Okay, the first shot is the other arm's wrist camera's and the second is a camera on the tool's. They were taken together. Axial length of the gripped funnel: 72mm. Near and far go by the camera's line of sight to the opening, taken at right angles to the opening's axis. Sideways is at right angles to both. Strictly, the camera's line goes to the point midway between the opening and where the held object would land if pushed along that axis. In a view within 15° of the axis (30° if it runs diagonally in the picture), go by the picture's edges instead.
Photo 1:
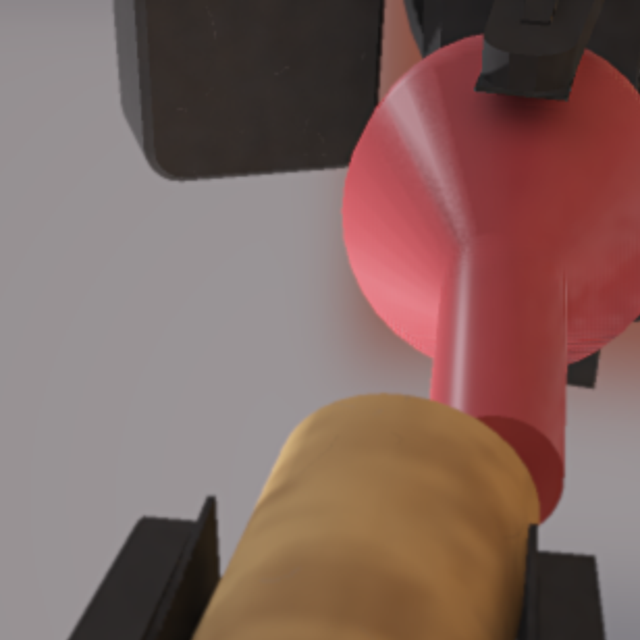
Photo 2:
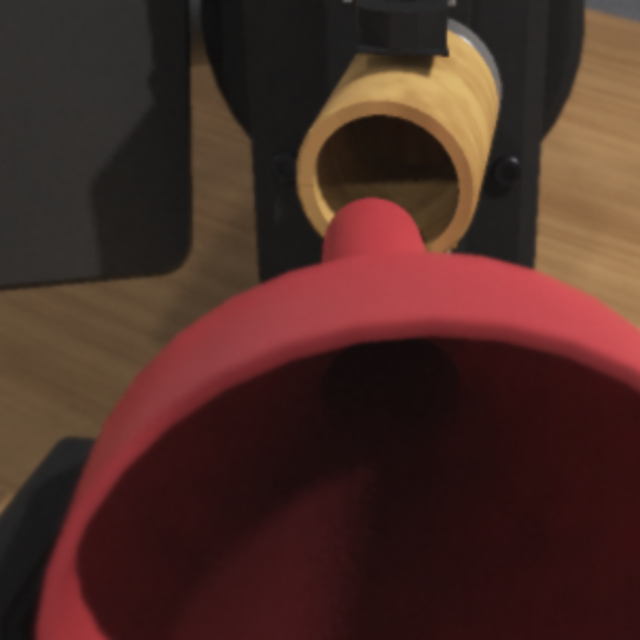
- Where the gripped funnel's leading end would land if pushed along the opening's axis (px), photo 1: [488, 498]
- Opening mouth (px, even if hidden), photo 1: [407, 498]
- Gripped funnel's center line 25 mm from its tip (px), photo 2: [383, 333]
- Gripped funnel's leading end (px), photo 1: [493, 479]
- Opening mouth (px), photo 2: [386, 187]
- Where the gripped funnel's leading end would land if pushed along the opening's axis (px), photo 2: [375, 237]
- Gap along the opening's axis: 2.1 mm
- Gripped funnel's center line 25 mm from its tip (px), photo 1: [501, 345]
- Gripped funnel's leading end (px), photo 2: [372, 245]
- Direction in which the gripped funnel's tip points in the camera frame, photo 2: [-0.15, -0.45, 0.88]

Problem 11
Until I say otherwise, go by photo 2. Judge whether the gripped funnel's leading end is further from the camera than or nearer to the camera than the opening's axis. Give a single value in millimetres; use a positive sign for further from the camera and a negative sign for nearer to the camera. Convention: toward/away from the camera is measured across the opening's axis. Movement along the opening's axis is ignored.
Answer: 5.9

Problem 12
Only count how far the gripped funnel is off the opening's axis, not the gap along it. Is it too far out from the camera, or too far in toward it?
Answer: Too far out from the camera, 5.9 mm.
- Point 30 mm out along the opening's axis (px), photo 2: [331, 319]

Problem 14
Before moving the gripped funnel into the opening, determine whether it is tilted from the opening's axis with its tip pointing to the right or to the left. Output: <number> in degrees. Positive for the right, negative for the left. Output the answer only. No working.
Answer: -9

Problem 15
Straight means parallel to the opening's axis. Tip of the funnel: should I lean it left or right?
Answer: Right.

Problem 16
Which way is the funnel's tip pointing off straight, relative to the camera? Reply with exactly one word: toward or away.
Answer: away
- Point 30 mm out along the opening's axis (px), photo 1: [478, 283]

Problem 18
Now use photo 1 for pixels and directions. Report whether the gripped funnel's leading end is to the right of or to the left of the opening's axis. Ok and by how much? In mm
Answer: 5.6 mm right

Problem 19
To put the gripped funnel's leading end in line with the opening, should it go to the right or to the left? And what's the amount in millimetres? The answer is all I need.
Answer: 5.6 mm left

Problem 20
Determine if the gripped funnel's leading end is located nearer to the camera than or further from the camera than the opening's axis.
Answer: Nearer

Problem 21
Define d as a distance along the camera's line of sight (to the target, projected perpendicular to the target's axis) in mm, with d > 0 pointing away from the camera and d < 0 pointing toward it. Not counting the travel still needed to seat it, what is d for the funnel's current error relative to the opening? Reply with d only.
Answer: -2.2

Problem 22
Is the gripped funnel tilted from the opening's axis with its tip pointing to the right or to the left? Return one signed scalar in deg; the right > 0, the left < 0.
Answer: 5

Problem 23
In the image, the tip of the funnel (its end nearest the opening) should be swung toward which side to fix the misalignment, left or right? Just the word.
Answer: left
